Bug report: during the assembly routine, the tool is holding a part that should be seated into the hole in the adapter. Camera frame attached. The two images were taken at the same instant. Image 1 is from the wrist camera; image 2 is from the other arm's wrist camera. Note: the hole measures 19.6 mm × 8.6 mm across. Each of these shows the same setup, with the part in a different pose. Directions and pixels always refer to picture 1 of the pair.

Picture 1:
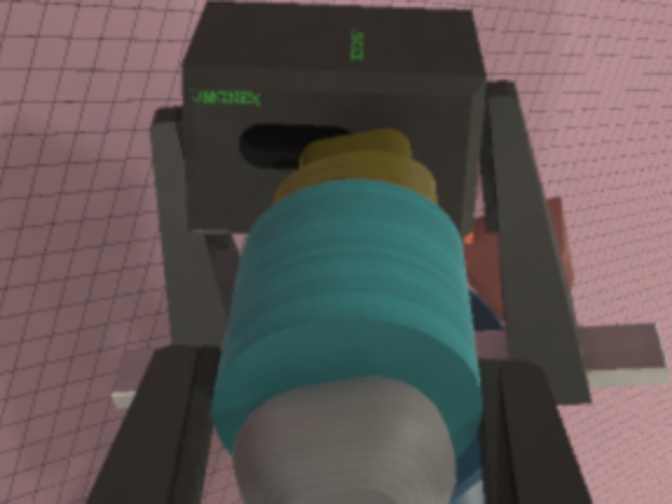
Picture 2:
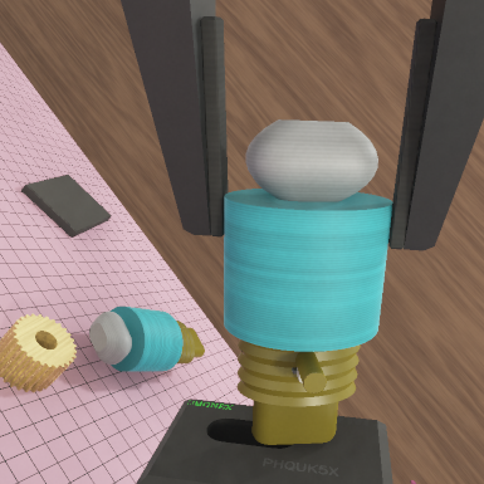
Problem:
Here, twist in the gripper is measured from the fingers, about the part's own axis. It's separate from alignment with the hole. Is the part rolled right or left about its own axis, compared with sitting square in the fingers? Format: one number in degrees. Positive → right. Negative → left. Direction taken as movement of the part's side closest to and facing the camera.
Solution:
-14.9
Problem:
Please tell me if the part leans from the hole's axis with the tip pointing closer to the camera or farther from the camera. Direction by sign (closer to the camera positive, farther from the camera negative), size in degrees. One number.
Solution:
0.0

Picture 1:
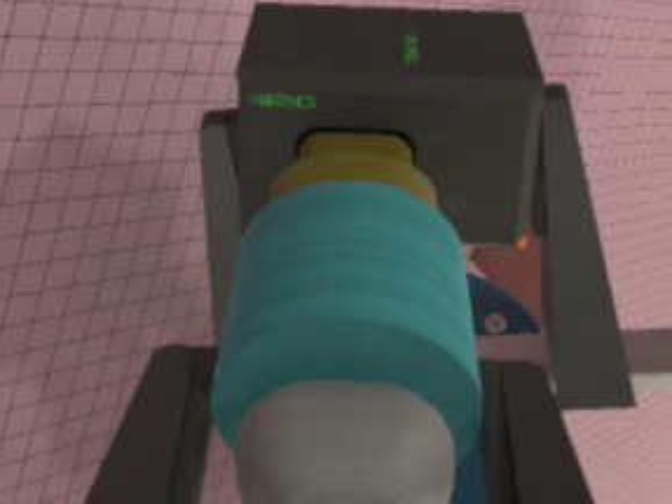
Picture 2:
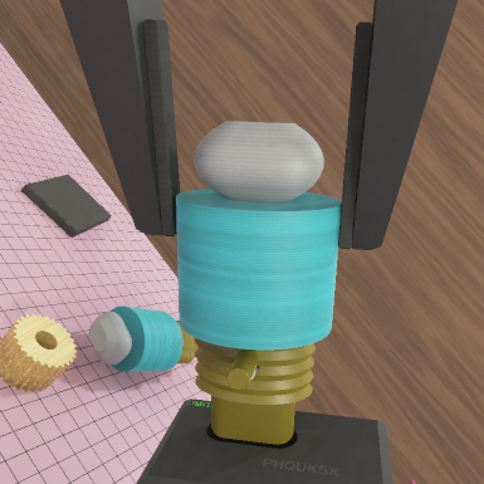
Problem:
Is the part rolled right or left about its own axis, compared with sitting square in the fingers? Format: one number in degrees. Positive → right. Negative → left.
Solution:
0.0
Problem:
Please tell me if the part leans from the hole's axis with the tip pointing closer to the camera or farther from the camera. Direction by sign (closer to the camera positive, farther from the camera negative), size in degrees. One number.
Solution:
0.0
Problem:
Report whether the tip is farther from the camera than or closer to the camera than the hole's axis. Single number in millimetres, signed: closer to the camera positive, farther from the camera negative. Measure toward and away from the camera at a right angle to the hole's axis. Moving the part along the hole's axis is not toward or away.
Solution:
0.0

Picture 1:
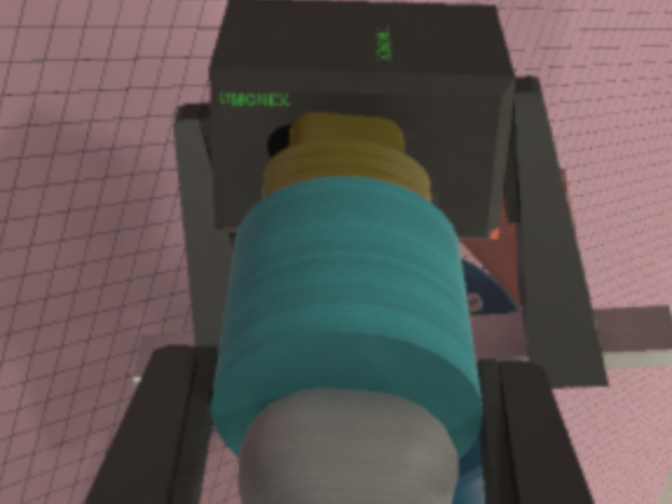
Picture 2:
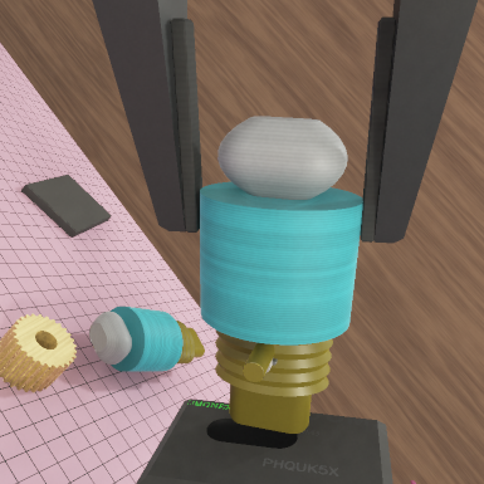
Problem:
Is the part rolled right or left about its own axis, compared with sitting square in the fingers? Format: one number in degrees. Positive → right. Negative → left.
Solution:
4.9
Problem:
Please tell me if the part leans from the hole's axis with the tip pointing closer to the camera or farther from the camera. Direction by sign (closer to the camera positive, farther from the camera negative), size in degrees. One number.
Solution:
2.8
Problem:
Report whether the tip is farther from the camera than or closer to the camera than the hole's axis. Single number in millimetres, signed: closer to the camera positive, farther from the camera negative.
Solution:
4.0
